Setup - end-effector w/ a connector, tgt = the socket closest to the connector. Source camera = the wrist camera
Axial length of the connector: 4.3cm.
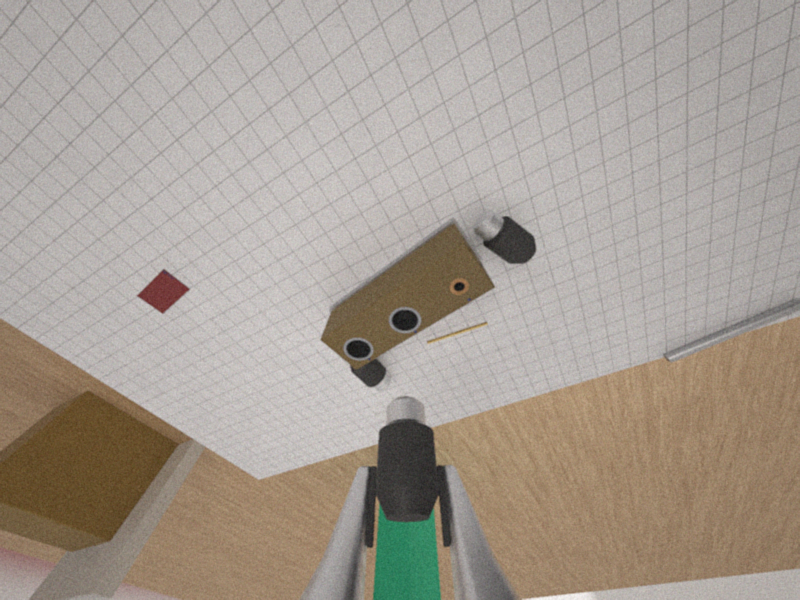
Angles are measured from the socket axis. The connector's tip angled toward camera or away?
toward
